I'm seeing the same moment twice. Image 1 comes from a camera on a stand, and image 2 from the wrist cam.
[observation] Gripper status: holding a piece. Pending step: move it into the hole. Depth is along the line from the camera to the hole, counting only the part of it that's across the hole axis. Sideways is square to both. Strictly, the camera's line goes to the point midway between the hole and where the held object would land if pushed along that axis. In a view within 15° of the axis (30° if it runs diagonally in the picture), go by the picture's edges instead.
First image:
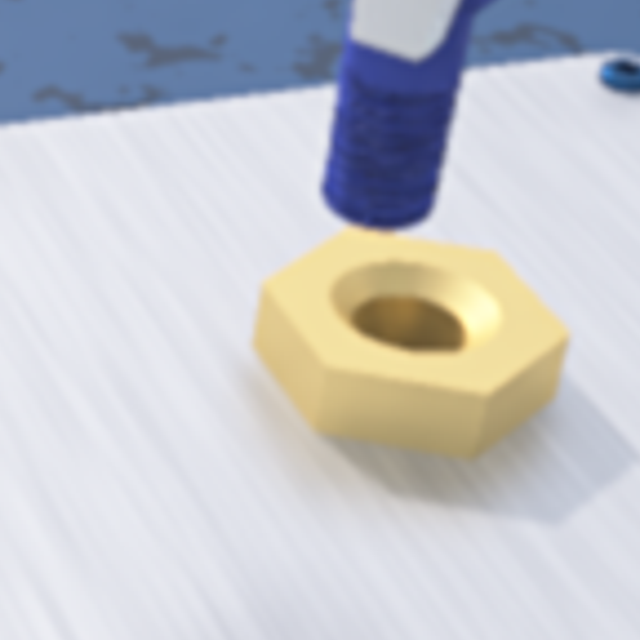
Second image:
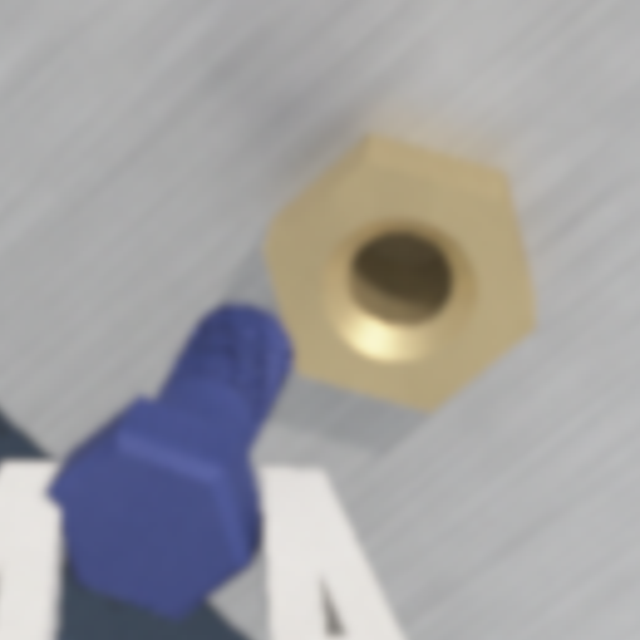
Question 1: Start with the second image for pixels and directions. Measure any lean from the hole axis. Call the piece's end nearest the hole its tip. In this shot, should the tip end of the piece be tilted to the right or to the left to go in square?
It should be tilted to the left.

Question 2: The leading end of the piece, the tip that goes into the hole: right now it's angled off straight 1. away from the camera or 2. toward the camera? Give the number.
2

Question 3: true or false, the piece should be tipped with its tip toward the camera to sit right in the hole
false

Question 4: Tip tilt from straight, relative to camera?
2.9° toward the camera.

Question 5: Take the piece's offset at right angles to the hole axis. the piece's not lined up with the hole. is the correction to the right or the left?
to the right
